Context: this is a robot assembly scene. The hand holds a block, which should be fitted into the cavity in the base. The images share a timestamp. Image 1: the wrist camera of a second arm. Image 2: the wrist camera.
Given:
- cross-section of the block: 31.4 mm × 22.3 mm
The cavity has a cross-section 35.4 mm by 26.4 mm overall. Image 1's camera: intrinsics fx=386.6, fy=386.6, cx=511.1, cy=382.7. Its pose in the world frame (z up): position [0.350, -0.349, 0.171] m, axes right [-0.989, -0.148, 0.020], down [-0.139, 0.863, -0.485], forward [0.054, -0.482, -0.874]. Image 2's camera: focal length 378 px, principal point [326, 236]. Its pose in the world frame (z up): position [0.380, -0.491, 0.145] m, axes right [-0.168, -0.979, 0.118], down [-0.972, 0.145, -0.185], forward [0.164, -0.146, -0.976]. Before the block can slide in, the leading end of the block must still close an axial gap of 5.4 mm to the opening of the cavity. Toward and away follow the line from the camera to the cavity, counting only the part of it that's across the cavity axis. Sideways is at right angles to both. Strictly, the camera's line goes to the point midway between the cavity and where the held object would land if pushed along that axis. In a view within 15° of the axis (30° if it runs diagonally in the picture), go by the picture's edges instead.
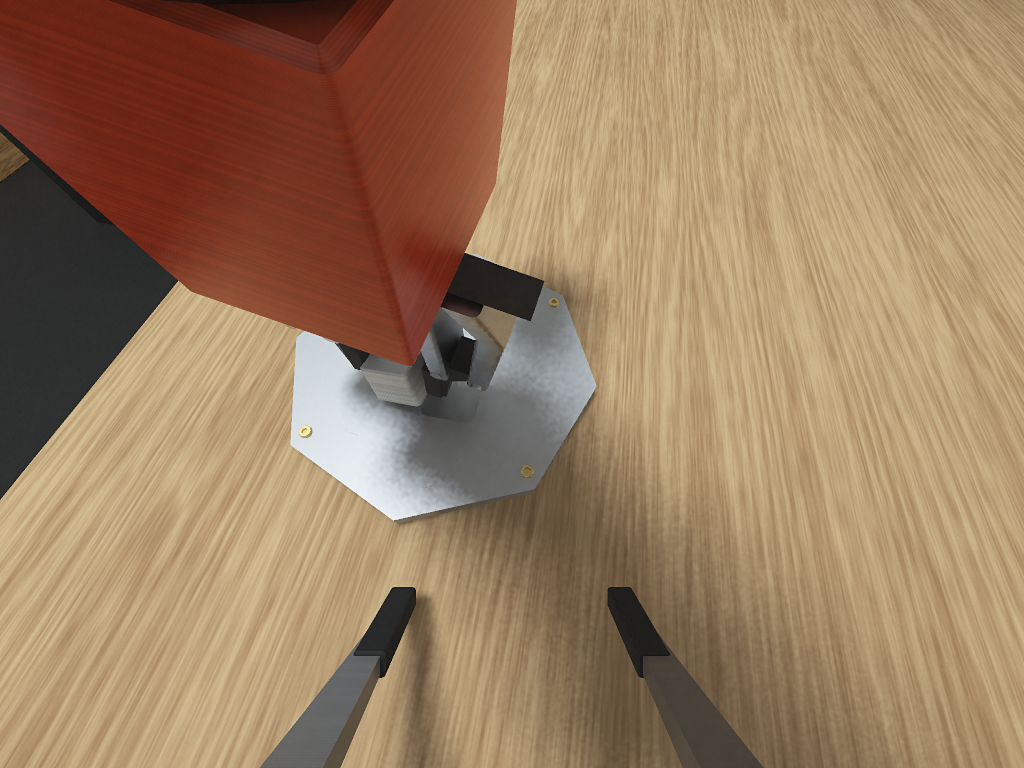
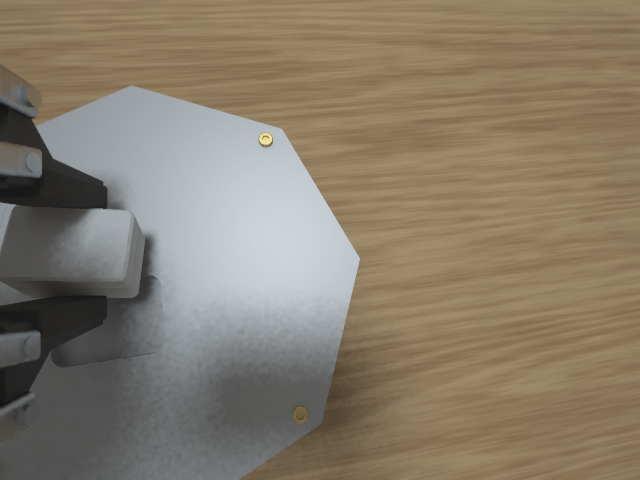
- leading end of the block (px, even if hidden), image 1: [414, 378]
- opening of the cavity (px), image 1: [454, 385]
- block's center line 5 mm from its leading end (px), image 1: [410, 370]
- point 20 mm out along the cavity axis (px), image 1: [449, 363]
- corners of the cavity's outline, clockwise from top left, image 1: [437, 351], [489, 359], [473, 423], [417, 414]
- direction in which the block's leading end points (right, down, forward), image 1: [0.13, 0.65, 0.75]
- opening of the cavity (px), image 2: [107, 319]
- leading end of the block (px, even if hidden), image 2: [90, 265]
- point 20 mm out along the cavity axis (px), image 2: [76, 321]
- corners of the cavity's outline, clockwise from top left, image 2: [49, 287], [160, 273], [165, 351], [51, 369]
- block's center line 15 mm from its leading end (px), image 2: [75, 249]
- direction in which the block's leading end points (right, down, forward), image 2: [-0.26, 0.38, 0.89]
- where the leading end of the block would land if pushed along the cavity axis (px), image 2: [98, 266]
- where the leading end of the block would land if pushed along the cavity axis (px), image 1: [416, 383]
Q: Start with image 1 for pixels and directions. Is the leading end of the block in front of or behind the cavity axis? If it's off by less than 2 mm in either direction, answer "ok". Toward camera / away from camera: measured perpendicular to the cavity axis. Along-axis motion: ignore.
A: behind
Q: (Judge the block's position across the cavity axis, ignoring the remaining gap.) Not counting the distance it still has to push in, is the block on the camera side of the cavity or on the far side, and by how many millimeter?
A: On the far side, 7.2 mm.
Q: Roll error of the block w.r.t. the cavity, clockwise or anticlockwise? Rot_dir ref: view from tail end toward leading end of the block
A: clockwise
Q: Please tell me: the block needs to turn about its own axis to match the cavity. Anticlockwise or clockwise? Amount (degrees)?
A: 7° anticlockwise
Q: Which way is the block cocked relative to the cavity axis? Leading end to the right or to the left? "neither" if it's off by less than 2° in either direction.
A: right
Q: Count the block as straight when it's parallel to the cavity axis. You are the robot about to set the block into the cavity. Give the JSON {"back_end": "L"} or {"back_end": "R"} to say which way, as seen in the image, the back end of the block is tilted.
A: {"back_end": "L"}
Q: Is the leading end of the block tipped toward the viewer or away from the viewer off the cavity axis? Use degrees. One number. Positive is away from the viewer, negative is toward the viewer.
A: -14
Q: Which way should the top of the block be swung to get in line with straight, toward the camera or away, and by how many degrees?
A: Toward the camera, 14°
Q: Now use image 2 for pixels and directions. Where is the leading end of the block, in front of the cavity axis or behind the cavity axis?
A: behind
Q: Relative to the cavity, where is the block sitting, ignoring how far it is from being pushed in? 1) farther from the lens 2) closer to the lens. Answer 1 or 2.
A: 1
